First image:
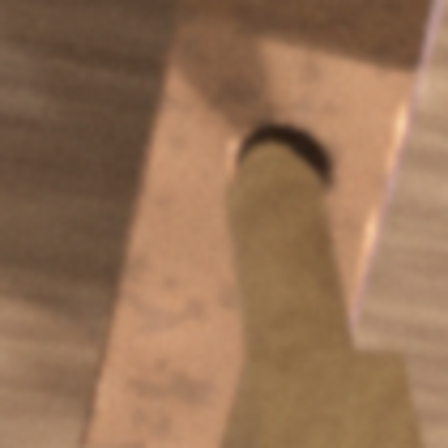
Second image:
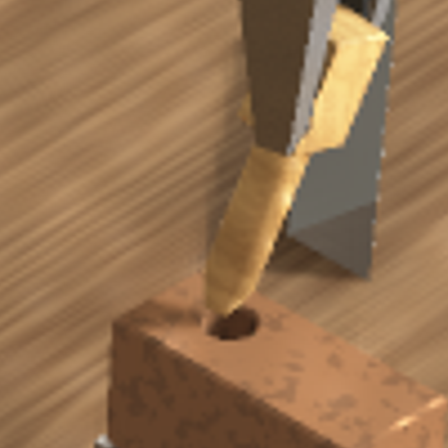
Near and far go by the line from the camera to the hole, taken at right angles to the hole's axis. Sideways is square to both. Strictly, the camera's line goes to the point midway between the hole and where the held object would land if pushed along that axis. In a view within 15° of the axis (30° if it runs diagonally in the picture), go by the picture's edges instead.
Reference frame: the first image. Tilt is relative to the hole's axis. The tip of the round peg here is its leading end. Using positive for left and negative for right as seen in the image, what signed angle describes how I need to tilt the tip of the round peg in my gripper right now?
-16°

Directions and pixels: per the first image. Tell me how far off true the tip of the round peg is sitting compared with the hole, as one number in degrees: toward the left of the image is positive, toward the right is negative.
16°

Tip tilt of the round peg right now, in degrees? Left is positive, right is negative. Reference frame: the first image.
+16°

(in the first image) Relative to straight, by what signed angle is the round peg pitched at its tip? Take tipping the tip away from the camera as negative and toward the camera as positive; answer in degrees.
+7°

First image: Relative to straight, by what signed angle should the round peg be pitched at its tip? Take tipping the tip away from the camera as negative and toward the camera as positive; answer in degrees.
-7°

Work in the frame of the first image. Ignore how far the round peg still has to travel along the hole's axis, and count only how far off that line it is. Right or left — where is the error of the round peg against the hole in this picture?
Left

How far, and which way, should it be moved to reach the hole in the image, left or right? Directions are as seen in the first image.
1 mm right

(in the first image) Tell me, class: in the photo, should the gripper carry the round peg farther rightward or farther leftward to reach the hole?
It should carry it farther rightward.

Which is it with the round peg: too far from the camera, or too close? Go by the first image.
Too close to the camera, 1 mm.
